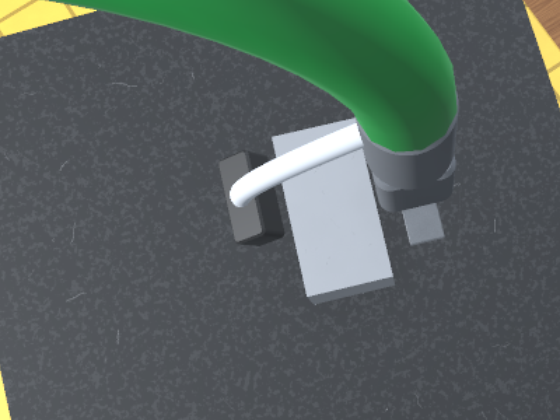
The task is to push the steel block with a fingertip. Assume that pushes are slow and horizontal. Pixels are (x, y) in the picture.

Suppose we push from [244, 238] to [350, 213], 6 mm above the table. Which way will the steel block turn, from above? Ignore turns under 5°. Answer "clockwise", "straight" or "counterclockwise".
straight
